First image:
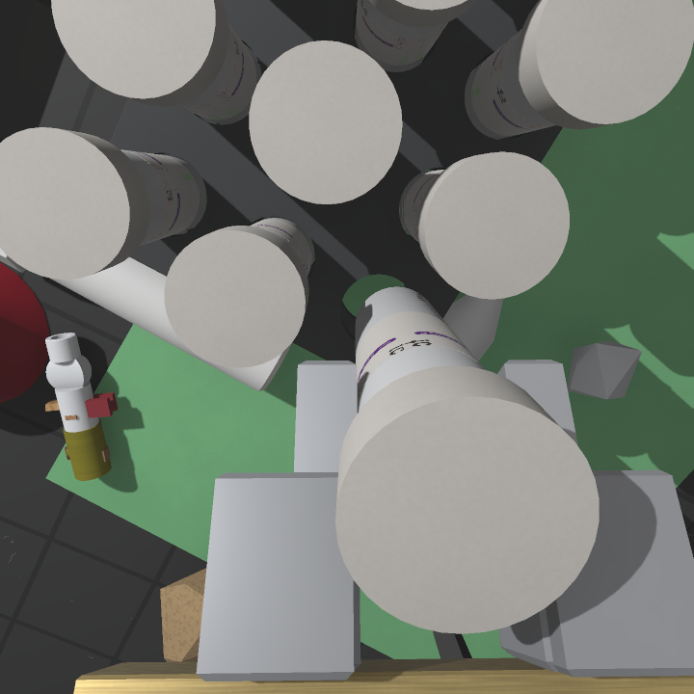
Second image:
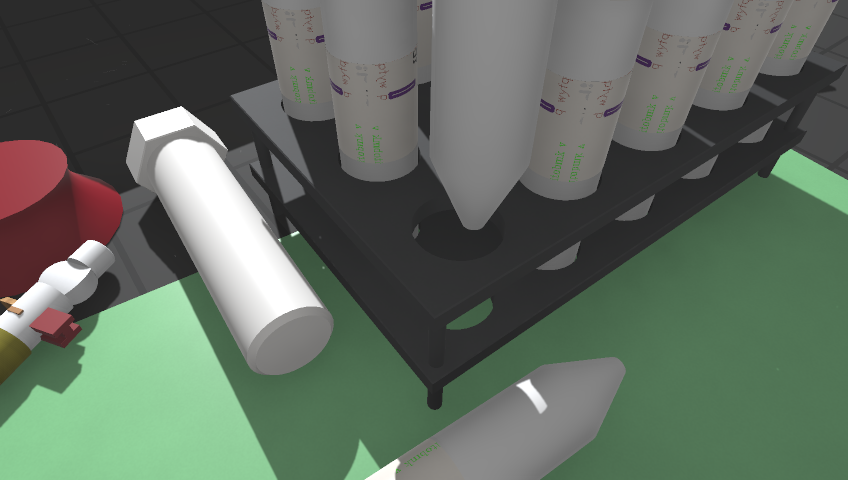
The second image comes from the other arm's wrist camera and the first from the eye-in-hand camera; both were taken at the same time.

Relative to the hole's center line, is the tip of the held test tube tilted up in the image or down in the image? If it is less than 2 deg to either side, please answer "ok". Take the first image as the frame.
Down

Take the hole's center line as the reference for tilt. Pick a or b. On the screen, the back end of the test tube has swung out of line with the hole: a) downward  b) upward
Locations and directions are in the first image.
b
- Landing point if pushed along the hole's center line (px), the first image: (390, 312)

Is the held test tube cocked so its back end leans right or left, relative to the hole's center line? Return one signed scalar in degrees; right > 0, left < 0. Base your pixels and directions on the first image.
-1.0
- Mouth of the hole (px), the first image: (378, 312)

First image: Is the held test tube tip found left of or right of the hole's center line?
Right

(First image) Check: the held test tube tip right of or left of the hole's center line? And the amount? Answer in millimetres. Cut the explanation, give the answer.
4.4 mm right
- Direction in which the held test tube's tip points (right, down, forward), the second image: [-0.01, 0.74, 0.68]
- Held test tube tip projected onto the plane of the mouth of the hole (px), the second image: (472, 230)
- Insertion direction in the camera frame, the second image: [0.00, 0.69, 0.72]
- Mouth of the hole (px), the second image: (458, 225)
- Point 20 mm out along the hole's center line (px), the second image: (461, 170)
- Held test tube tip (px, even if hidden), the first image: (391, 313)
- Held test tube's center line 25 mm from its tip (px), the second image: (480, 146)
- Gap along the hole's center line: 2.9 mm
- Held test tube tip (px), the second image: (473, 222)
